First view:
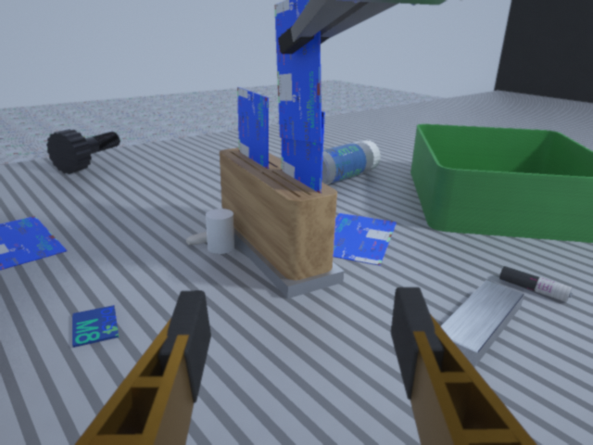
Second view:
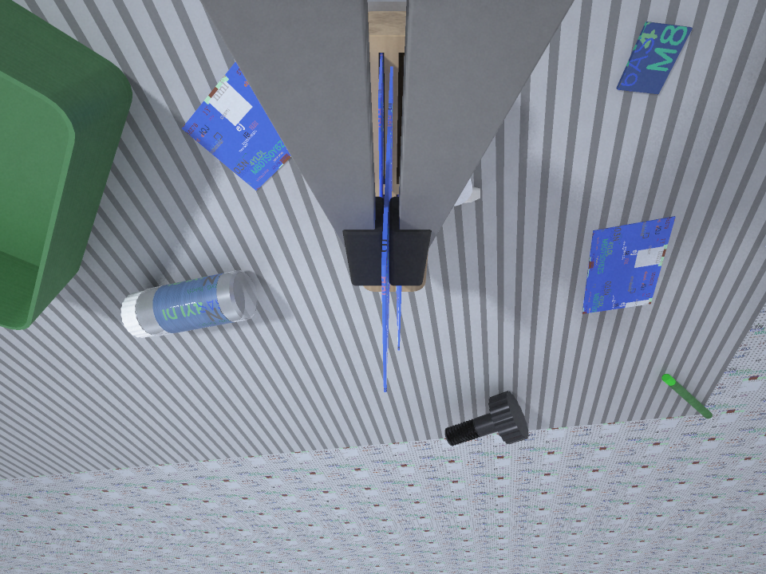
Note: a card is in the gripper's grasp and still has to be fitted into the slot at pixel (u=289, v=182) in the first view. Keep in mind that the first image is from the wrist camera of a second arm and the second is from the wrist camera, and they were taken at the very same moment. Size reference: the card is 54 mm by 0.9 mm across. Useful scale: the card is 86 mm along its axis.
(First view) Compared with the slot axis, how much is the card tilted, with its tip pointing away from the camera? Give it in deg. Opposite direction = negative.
-8
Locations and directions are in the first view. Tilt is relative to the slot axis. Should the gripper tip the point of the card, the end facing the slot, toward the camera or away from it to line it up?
Away from it
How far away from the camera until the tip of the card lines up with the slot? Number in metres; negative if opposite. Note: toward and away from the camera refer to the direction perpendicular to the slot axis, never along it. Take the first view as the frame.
0.002
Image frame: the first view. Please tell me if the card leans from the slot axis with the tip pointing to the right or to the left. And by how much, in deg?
3° right
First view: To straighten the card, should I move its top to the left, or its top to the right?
Top to the right
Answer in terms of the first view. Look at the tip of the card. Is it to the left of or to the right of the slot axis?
Right
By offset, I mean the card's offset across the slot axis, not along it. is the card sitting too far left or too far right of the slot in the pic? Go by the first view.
too far right
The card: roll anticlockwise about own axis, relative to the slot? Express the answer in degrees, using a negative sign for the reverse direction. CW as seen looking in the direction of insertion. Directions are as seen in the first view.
0
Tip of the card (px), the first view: (299, 140)
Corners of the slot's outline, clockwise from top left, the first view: (270, 171), (273, 170), (312, 194), (309, 195)
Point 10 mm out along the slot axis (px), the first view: (290, 168)
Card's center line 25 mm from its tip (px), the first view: (298, 101)
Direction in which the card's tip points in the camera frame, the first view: [0.03, 0.96, 0.27]
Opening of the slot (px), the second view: (400, 125)
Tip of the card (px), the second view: (391, 143)
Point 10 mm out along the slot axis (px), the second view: (400, 134)
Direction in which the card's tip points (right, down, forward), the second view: [0.02, -0.77, 0.63]
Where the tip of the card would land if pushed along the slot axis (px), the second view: (390, 115)
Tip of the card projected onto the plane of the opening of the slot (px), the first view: (298, 183)
